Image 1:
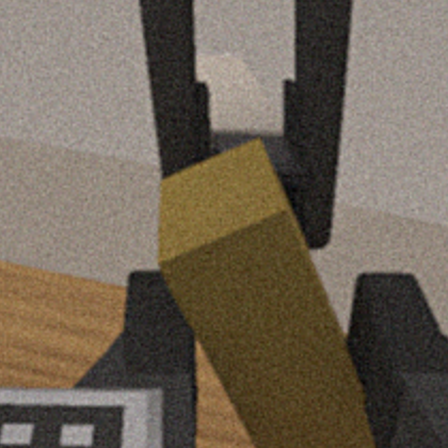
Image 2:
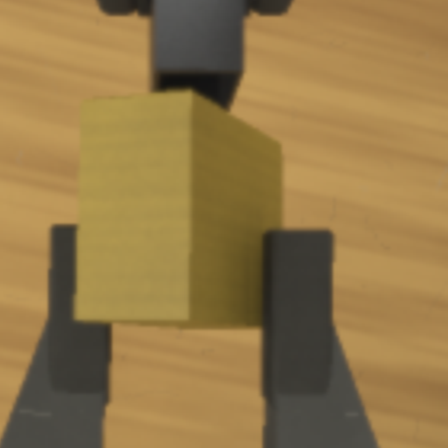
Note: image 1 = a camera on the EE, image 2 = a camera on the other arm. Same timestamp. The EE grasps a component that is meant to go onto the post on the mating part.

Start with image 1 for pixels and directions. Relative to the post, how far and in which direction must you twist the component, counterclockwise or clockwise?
Twist it 26° clockwise.

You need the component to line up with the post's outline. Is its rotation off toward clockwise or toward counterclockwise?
It's off toward counterclockwise.

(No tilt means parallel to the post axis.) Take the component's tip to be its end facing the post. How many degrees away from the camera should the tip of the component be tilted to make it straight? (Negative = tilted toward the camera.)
2°

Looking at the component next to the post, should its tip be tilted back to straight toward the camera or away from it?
Its tip should be tilted back away from the camera.

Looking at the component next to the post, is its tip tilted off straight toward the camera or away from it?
Its tip is tilted off toward the camera.

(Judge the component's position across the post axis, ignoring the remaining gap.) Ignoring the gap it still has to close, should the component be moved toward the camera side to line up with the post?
No

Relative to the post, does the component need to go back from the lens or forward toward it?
Back from the lens, 2.8 mm.

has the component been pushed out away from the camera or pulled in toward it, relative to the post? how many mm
pulled in toward the camera, 2.8 mm

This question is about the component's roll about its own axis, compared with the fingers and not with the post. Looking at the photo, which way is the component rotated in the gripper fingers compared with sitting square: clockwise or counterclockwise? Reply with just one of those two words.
counterclockwise
